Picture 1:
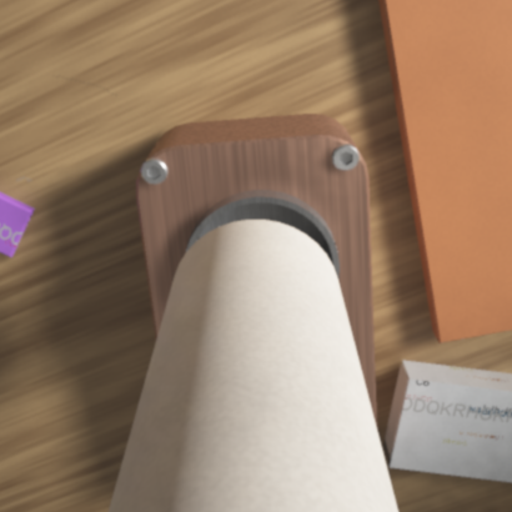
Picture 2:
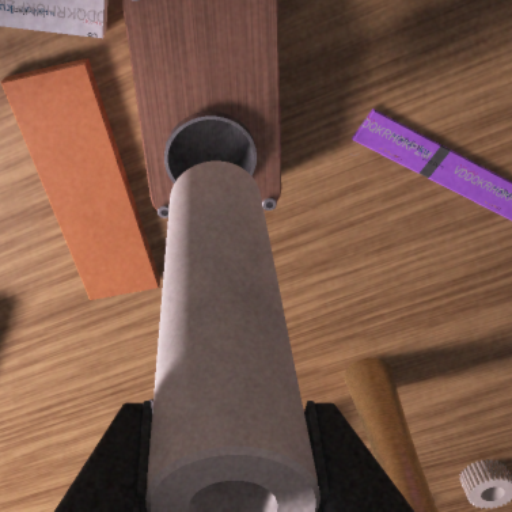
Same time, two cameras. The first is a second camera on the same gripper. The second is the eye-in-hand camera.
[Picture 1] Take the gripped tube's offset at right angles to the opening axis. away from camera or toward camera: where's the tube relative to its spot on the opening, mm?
toward camera, 6 mm

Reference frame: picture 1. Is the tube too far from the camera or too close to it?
Too close to the camera, by 6 mm.

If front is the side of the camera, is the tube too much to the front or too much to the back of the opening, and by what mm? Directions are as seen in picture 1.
Too much to the front, 6 mm.

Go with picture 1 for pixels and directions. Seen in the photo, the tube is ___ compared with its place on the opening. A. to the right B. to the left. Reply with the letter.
B

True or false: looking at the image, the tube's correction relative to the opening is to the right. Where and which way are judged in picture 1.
True

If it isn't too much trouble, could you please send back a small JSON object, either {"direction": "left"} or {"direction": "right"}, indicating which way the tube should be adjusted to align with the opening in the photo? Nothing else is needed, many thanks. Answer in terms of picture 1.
{"direction": "right"}
